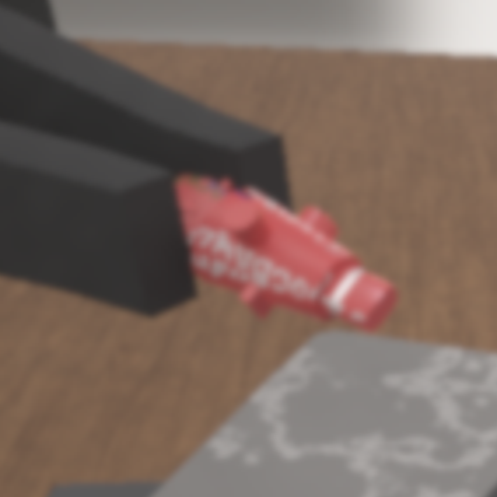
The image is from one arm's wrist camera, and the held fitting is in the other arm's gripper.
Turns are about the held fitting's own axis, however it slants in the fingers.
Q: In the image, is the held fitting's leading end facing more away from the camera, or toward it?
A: Toward
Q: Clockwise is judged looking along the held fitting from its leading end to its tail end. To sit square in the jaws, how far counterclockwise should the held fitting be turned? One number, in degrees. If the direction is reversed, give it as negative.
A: -31
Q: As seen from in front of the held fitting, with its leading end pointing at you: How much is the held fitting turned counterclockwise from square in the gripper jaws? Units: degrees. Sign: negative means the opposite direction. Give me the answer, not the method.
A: 31
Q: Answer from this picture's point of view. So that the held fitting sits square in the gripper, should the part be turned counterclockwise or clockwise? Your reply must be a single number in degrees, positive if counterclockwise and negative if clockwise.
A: -31
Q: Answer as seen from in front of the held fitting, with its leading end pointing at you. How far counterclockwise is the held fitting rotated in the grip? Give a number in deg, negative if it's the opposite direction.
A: 31
